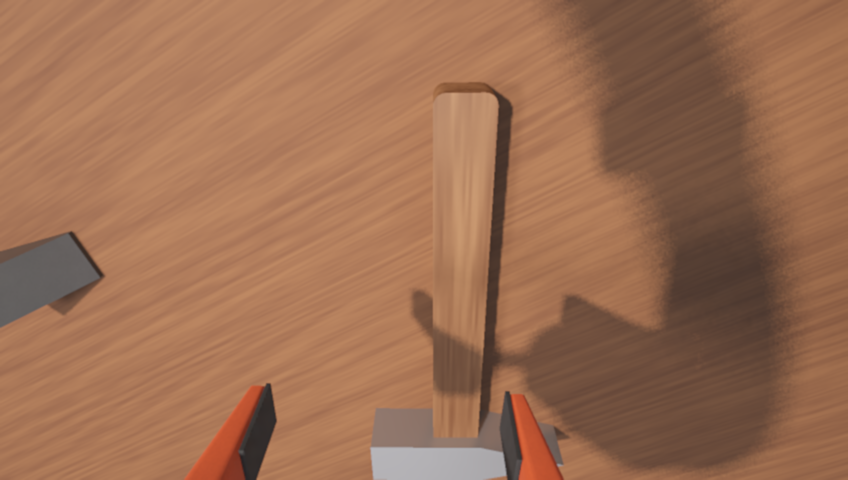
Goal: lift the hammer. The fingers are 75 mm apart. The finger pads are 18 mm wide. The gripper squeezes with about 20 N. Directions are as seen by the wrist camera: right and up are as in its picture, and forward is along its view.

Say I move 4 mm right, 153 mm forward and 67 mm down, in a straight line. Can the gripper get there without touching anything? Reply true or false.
false
